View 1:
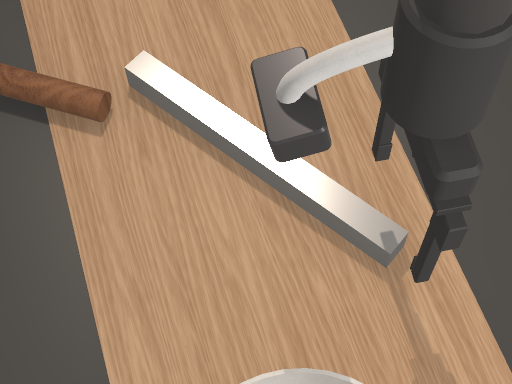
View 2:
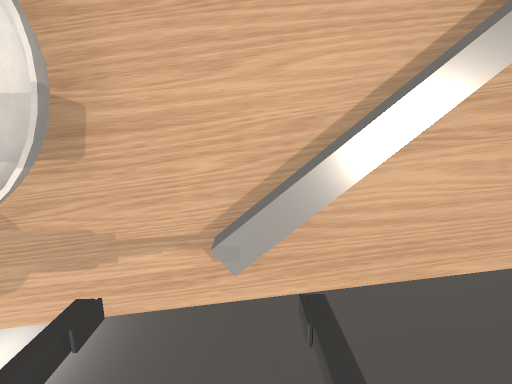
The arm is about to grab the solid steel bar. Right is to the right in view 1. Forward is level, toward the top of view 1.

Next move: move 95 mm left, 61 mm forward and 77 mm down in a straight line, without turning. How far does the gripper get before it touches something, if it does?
About 106 mm
